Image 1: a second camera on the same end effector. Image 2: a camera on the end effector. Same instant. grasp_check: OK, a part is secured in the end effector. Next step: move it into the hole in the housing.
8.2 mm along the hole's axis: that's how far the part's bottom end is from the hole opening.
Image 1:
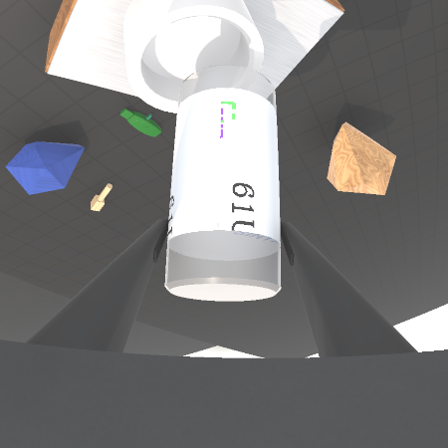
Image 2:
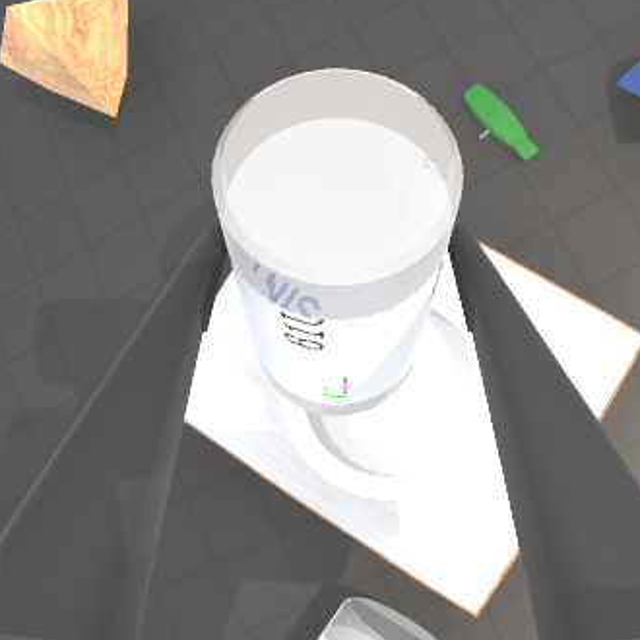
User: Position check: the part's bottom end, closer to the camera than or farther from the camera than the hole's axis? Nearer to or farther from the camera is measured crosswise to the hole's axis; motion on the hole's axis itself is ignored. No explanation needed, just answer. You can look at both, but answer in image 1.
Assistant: Farther
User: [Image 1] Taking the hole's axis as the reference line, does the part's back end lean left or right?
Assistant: Left
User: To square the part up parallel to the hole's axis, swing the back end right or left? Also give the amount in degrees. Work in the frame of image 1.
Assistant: Right, 15°
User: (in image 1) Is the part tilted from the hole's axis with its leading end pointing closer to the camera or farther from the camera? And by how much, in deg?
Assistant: Closer, 8°
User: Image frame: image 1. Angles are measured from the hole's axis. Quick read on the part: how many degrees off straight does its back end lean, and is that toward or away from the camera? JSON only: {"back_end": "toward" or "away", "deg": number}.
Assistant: {"back_end": "away", "deg": 8}
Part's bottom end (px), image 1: [227, 92]
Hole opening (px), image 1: [196, 65]
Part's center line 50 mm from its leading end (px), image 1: [225, 181]
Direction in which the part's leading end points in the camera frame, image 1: [0.02, -0.94, 0.35]
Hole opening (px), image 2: [388, 386]
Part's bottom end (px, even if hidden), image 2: [337, 338]
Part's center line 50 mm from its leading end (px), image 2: [337, 272]
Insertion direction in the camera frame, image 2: [0.23, 0.24, 0.94]
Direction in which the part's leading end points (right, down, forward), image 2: [0.00, 0.42, 0.91]
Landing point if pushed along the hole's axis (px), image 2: [343, 342]
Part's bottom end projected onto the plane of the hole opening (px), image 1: [223, 82]
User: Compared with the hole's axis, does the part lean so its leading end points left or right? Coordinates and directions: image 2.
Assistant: Left
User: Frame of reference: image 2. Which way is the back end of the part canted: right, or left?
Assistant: It's canted right.
